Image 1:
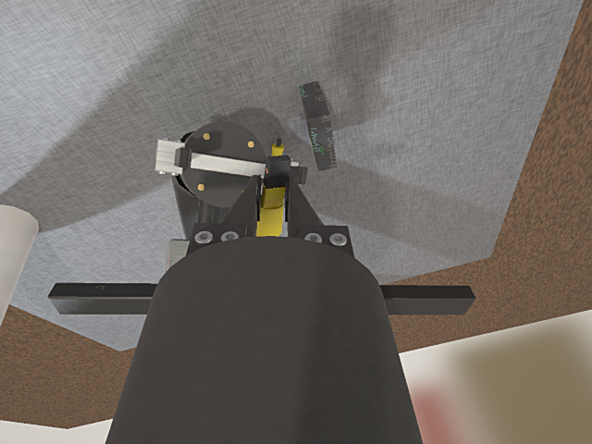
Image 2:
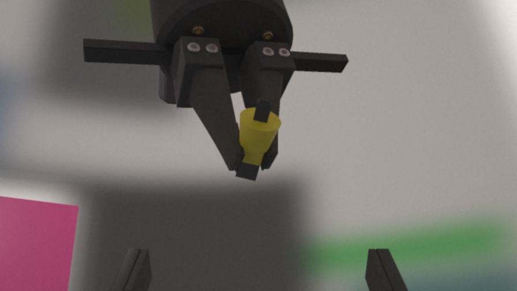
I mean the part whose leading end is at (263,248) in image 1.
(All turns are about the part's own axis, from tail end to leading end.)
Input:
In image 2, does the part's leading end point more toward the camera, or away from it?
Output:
toward
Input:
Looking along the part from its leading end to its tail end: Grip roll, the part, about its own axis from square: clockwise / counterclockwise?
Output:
clockwise
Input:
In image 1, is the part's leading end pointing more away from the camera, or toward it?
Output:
away
